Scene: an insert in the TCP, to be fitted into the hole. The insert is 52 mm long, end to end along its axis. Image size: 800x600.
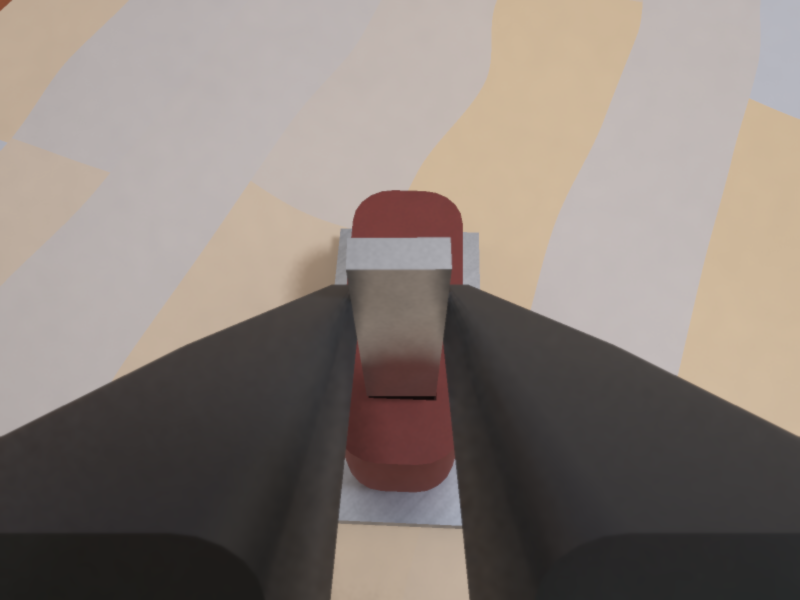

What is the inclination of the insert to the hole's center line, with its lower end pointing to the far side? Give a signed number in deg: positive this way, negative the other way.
0
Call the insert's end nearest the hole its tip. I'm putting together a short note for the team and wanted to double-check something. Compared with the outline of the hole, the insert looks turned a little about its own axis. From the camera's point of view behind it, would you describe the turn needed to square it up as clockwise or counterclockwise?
Clockwise
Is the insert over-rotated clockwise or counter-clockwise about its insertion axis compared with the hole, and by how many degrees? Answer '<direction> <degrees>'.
counter-clockwise 2
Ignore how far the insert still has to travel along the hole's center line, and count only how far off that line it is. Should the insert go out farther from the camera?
Yes
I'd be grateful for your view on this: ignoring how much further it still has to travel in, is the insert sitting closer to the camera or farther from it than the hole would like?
closer
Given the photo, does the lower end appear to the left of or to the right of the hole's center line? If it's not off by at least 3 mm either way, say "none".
none
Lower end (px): (401, 384)
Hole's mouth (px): (402, 387)
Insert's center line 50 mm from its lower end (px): (399, 262)
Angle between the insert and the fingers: 51°
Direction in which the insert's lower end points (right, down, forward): [0.01, 0.47, 0.88]
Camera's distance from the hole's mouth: 13.9 cm
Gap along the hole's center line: 4 mm
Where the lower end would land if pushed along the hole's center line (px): (401, 391)
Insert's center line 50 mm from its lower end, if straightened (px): (399, 262)
